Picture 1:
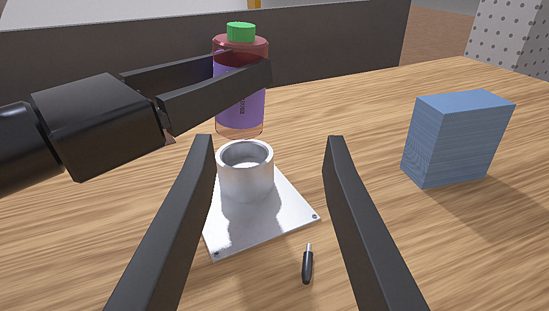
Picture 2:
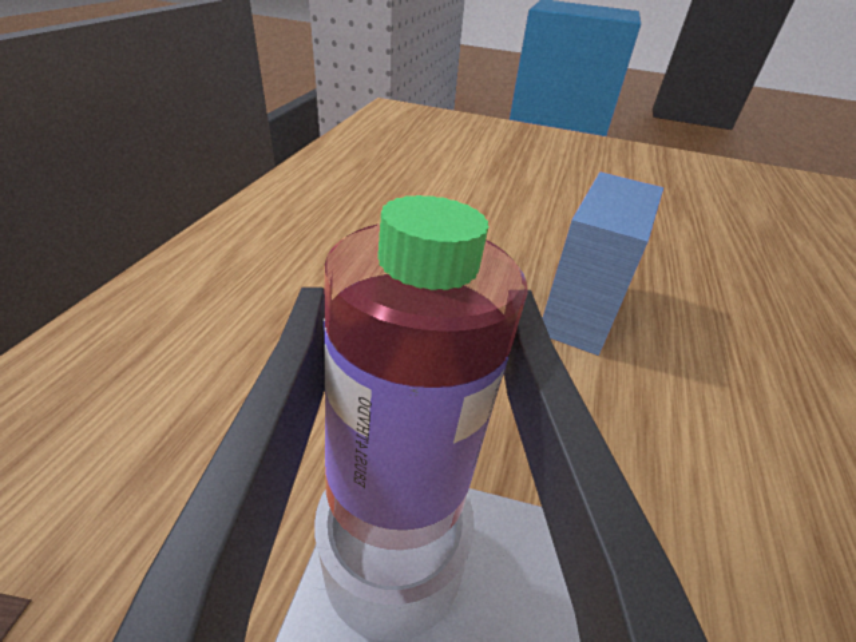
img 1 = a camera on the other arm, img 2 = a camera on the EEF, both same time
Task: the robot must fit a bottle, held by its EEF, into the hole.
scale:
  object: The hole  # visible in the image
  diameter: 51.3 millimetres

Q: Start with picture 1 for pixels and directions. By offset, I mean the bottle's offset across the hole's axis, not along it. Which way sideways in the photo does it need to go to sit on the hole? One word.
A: right
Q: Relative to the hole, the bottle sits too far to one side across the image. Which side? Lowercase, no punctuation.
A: left
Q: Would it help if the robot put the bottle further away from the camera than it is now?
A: Yes
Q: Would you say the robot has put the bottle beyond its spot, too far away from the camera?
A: No
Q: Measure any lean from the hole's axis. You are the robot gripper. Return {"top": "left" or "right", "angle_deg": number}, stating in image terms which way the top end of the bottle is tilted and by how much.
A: {"top": "right", "angle_deg": 6}
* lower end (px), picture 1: (239, 129)
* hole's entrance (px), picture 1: (244, 153)
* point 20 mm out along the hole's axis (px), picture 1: (242, 138)
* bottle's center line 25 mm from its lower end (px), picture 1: (239, 107)
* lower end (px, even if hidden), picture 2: (396, 484)
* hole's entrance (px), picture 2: (395, 516)
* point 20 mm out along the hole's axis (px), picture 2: (396, 492)
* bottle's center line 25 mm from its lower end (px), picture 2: (403, 439)
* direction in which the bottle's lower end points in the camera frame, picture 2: [-0.13, 0.80, 0.59]
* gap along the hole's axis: 32.0 mm
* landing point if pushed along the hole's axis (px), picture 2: (394, 525)
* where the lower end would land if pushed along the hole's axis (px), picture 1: (241, 154)
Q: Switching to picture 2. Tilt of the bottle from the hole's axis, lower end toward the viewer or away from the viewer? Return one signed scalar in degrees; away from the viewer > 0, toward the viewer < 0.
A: -5
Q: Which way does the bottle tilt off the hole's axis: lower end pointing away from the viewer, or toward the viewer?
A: toward
